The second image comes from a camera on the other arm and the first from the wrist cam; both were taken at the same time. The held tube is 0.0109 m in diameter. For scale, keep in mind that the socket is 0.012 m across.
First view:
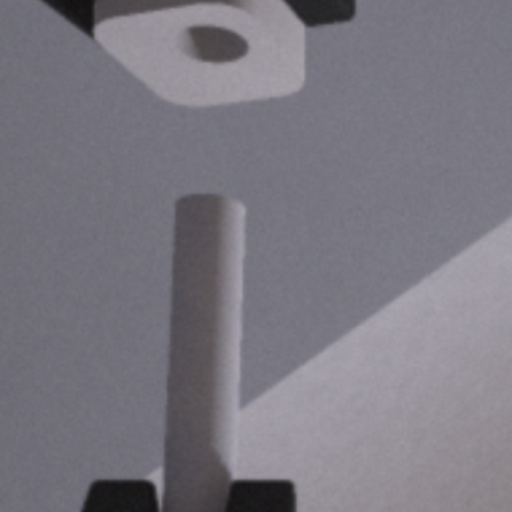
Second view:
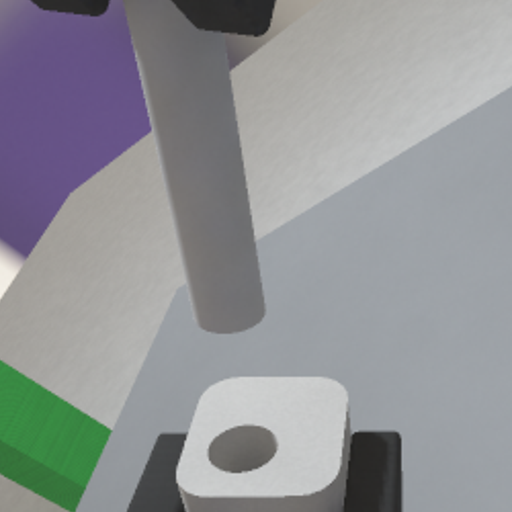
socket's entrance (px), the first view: [211, 44]
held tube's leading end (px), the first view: [210, 206]
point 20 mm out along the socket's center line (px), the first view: [207, 161]
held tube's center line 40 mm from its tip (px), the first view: [200, 453]
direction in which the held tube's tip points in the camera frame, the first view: [0.00, -0.98, 0.17]
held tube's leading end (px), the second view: [230, 313]
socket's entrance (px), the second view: [243, 448]
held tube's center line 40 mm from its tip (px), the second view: [181, 49]
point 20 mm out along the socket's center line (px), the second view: [224, 357]
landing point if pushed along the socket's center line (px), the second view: [253, 433]
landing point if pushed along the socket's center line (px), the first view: [214, 56]

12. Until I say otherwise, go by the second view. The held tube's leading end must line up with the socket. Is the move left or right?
left

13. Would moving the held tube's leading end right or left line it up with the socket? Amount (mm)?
left, 2.2 mm

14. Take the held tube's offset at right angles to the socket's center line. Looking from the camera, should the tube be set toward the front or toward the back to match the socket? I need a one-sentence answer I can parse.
It should be set toward the front.
